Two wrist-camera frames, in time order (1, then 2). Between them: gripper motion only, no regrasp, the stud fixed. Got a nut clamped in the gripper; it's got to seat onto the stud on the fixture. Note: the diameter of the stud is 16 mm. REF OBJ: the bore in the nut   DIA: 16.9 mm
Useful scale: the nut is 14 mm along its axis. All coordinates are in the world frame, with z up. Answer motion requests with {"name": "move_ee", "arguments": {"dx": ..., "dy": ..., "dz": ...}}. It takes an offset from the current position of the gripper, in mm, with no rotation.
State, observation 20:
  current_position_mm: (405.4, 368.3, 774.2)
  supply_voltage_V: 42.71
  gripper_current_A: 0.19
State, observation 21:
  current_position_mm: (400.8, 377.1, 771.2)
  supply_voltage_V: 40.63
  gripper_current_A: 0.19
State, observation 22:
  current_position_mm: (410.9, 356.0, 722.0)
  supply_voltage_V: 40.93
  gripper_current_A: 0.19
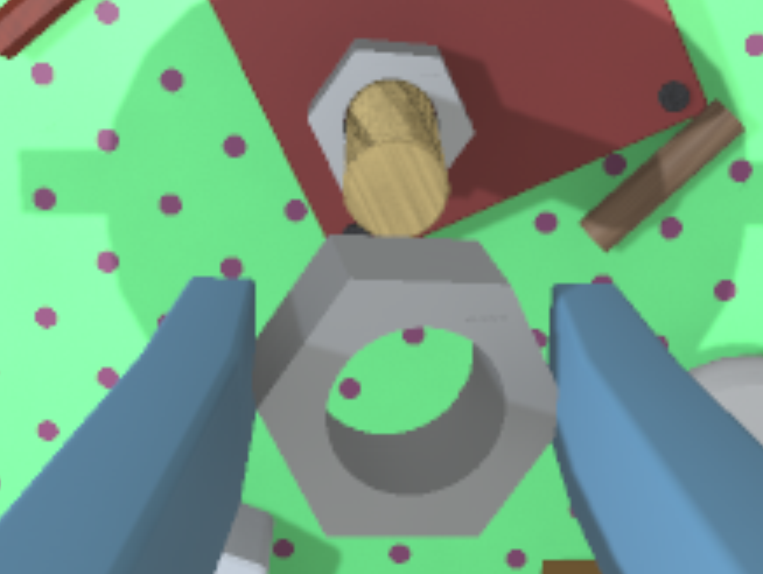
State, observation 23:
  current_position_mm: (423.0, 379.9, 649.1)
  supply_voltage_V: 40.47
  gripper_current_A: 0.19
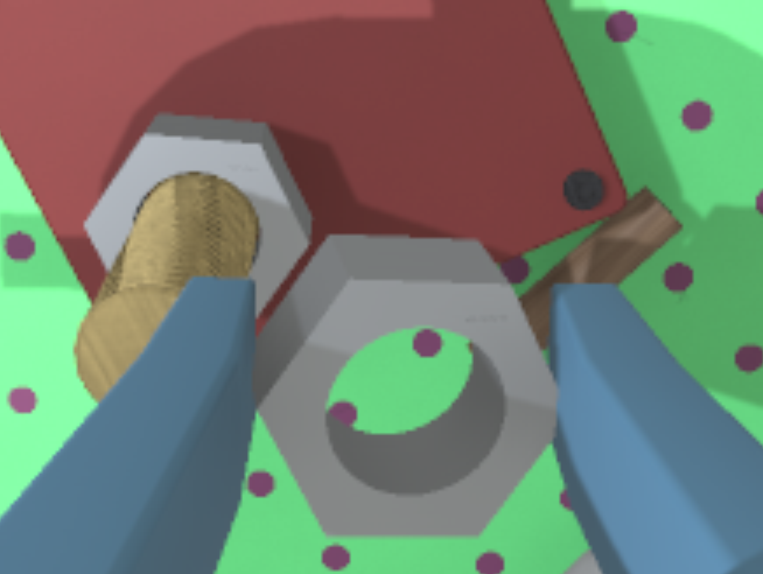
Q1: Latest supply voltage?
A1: 40.47 V
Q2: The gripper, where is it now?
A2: (423.0, 379.9, 649.1)
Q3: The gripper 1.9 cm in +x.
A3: {"name": "move_ee", "arguments": {"dx": 19.0, "dy": 0.0, "dz": 0.0}}
